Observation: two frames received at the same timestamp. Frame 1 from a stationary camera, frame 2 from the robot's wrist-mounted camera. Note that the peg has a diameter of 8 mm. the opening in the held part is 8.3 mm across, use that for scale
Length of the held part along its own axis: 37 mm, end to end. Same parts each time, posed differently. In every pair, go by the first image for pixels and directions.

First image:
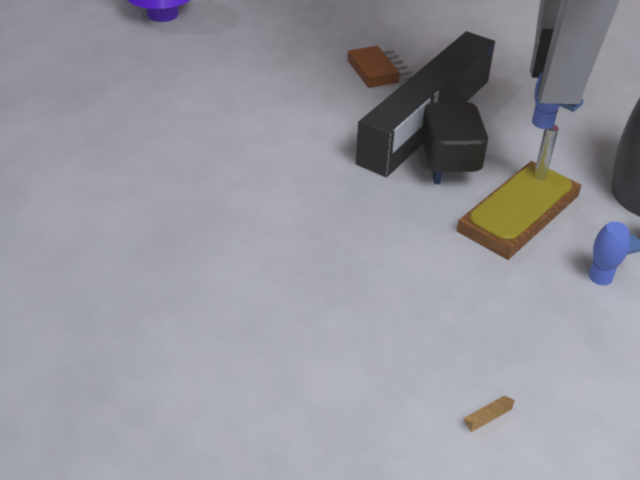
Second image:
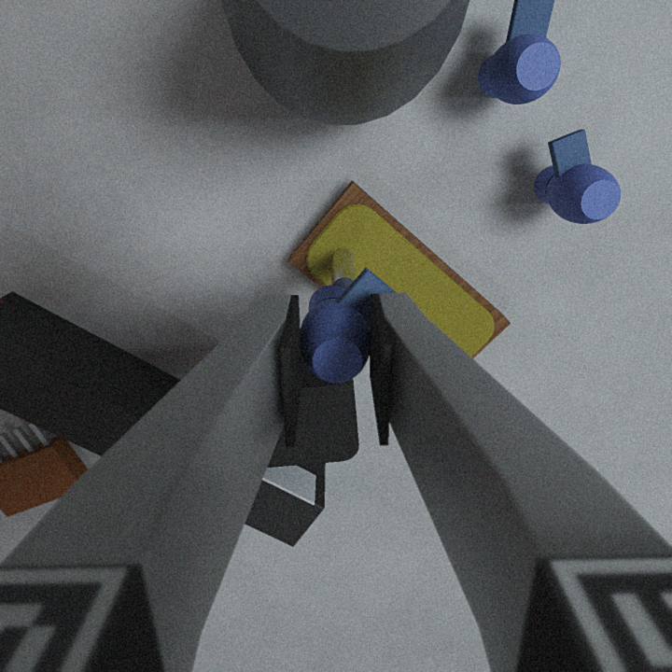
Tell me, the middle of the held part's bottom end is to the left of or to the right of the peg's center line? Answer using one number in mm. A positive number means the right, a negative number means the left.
-5.7
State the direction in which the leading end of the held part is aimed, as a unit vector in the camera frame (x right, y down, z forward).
[-0.02, 0.71, 0.70]

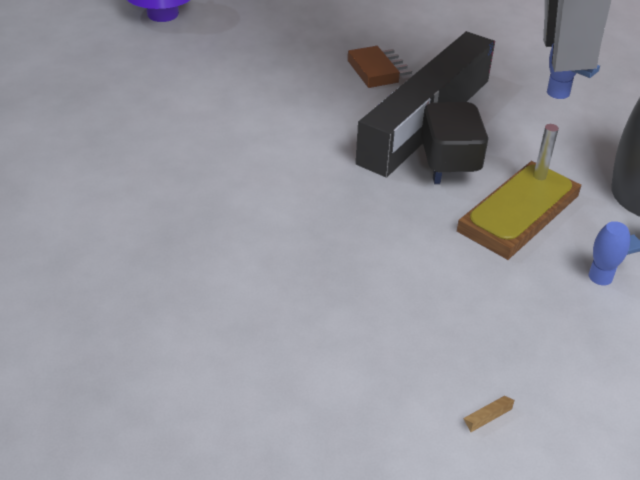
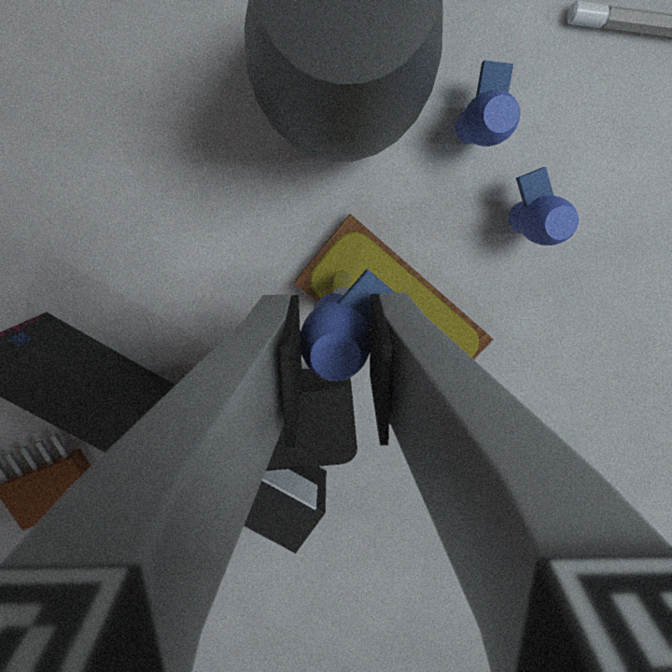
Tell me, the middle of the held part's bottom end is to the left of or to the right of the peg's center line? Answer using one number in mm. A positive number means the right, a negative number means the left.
-1.2
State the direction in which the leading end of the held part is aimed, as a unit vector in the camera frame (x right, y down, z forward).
[0.01, 0.74, 0.67]

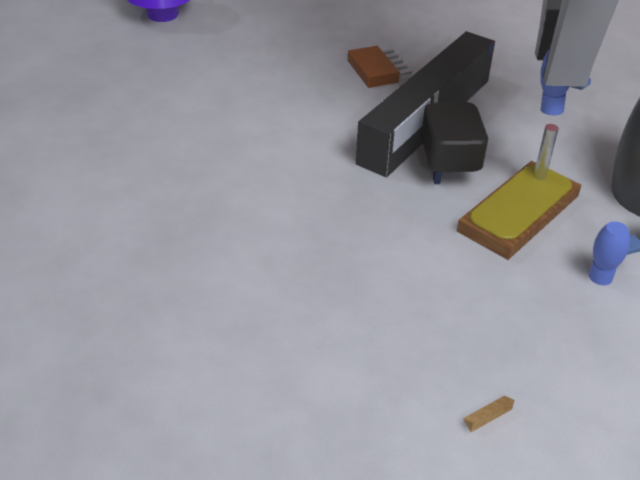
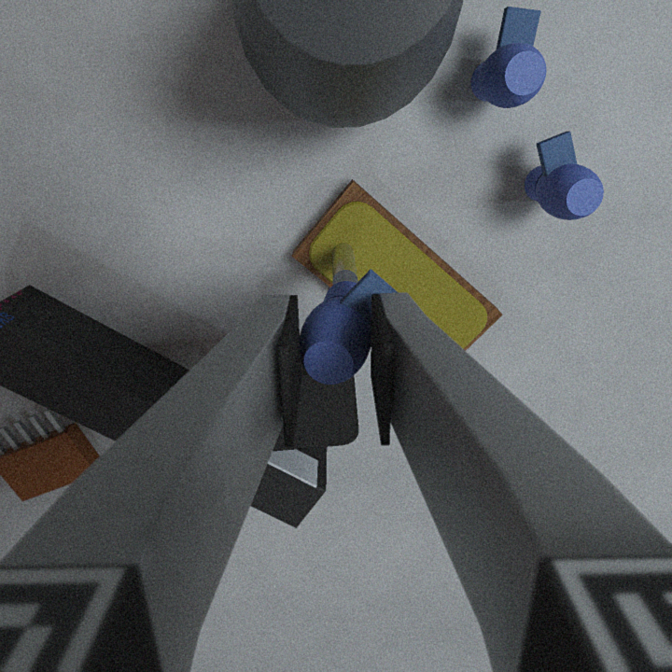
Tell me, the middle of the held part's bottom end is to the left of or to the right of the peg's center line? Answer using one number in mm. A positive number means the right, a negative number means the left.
-2.2
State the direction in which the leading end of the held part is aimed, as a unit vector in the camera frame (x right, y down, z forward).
[0.04, 0.83, 0.55]
